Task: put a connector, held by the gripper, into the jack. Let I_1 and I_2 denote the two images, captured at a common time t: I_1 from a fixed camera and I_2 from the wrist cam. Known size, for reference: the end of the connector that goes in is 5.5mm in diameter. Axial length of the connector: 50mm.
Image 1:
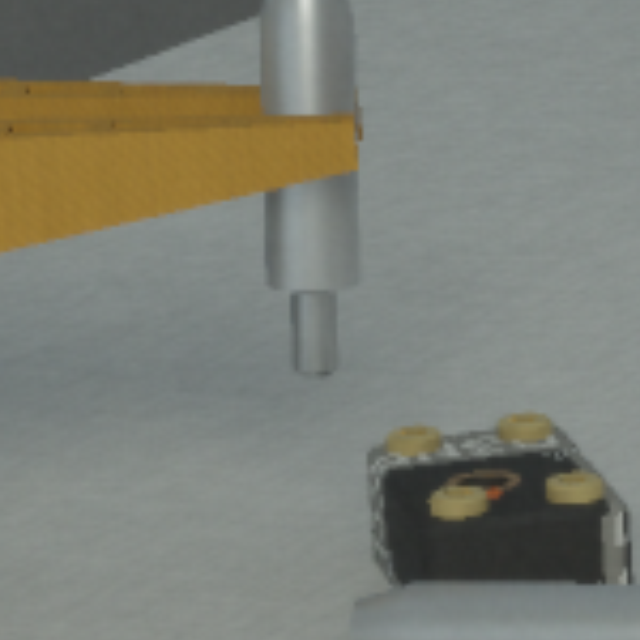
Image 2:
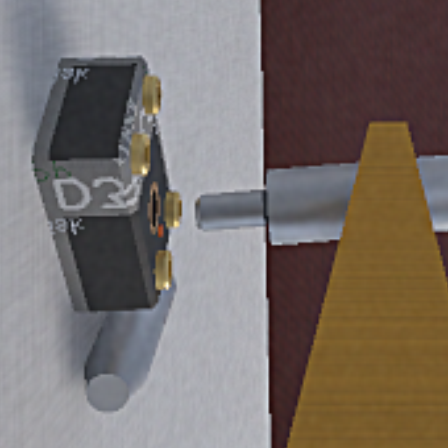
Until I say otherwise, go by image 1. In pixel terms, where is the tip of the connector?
[315, 373]

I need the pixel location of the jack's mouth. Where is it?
[483, 482]

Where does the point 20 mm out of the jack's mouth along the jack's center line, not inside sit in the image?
[471, 315]

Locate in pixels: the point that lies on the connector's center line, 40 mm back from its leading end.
[307, 40]

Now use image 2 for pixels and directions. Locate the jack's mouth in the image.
[154, 208]

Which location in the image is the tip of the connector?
[196, 213]

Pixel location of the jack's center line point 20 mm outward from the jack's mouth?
[270, 204]

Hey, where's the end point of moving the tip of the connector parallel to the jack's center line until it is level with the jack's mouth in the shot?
[124, 215]

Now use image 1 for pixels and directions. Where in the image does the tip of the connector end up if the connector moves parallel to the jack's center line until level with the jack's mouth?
[322, 461]

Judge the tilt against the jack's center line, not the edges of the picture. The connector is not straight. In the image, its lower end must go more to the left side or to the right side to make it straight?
right

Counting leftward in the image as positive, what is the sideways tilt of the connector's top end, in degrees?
-3°

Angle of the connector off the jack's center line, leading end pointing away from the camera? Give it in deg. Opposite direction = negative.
-1

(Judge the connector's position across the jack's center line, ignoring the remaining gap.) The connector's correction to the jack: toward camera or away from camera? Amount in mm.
Toward camera, 14 mm.

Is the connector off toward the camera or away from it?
away
